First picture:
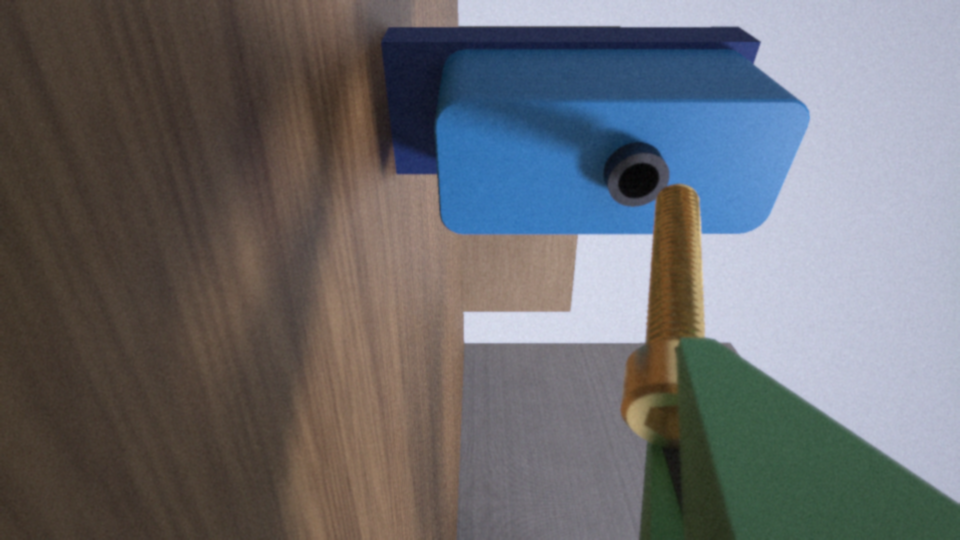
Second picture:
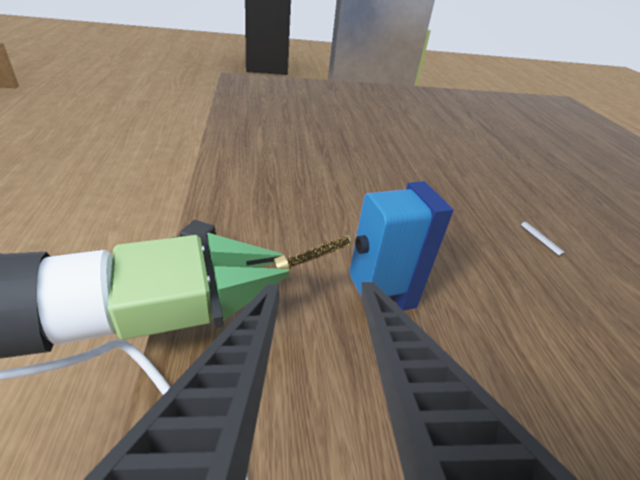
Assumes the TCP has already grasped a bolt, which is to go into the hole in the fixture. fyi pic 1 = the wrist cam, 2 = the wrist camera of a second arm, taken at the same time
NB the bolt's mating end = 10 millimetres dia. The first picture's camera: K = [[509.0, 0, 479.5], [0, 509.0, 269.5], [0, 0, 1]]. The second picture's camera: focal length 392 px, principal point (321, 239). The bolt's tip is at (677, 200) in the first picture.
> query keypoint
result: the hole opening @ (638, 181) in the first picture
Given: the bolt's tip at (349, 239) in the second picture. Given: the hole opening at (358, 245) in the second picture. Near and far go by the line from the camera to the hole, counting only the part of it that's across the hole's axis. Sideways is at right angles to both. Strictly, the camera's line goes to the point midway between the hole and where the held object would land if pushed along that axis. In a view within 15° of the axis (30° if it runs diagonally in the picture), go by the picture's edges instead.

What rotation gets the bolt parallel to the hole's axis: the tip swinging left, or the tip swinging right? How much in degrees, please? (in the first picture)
14 deg left
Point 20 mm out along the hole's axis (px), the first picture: (660, 225)
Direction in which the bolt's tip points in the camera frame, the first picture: [0.29, -0.62, 0.73]
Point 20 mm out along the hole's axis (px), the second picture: (336, 248)
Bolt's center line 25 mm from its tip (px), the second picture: (321, 250)
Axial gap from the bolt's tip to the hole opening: 10 mm
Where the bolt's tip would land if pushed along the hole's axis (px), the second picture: (360, 238)
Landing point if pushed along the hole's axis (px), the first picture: (665, 180)

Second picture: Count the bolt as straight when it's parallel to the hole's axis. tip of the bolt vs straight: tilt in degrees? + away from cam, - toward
-11°
